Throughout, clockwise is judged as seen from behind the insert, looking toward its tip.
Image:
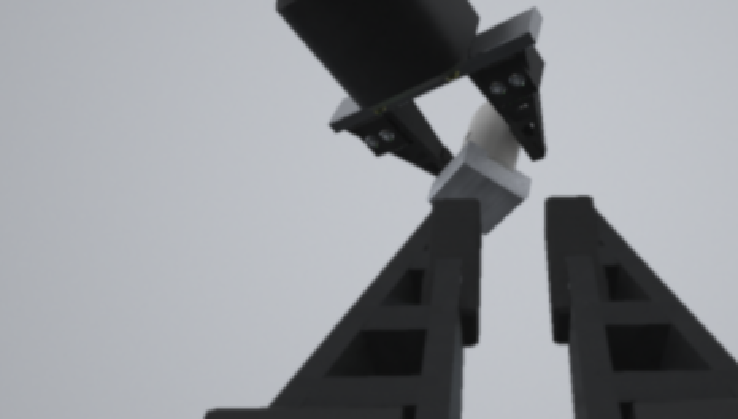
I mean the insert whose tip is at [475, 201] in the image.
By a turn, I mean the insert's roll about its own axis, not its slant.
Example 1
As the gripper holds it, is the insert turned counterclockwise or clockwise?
Clockwise
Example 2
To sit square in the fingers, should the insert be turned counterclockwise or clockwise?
Counterclockwise
